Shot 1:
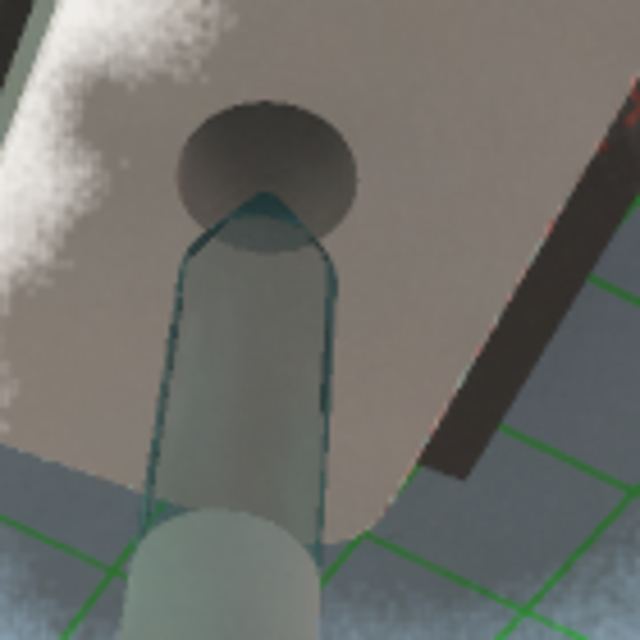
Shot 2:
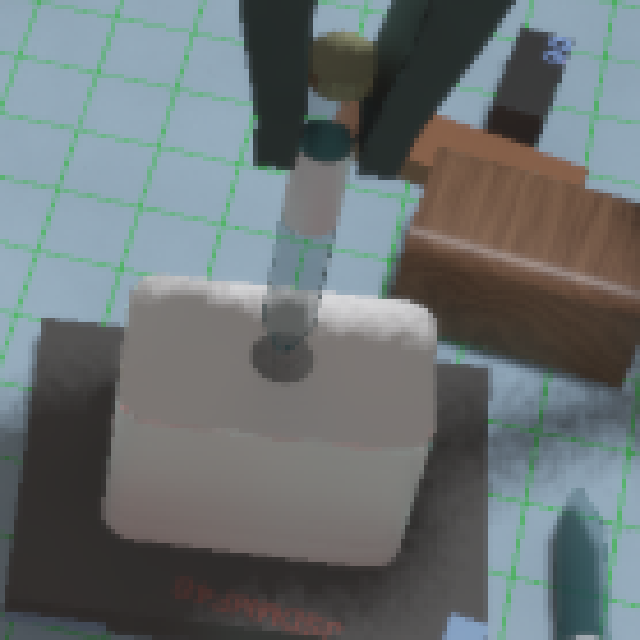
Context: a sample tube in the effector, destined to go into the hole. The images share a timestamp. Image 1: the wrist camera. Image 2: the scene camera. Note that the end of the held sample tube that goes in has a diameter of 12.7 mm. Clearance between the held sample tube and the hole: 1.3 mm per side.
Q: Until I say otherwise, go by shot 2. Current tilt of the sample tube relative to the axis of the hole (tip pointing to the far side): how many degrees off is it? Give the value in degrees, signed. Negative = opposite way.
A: 0
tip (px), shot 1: x=265, y=207
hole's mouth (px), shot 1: x=266, y=178
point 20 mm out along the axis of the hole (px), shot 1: x=253, y=312
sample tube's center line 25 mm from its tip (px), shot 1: x=246, y=383
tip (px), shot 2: x=282, y=348
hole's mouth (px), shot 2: x=282, y=357
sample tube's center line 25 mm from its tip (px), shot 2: x=296, y=280
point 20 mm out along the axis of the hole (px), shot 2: x=293, y=304
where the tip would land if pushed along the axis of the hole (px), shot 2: x=280, y=358
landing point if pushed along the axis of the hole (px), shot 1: x=268, y=184

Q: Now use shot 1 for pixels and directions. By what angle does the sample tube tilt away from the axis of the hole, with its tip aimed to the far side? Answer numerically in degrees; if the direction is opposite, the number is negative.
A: 0

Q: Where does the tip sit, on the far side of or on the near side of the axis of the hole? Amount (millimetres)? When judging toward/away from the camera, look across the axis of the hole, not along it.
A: 0.5 mm to the far side
